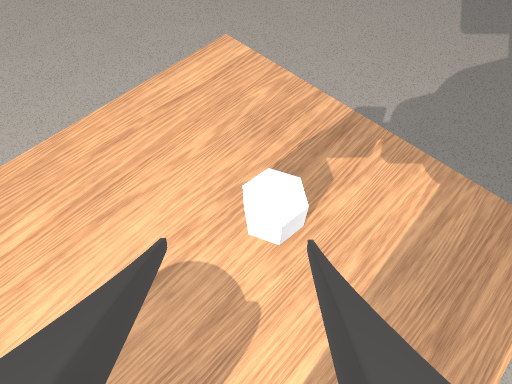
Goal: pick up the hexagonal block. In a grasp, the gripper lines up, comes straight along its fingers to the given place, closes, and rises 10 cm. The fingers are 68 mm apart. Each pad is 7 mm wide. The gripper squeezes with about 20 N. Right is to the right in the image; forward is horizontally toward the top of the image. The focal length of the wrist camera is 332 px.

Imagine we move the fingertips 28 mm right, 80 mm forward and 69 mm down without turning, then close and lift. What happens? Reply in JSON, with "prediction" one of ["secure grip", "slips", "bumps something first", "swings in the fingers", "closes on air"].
{"prediction": "secure grip"}
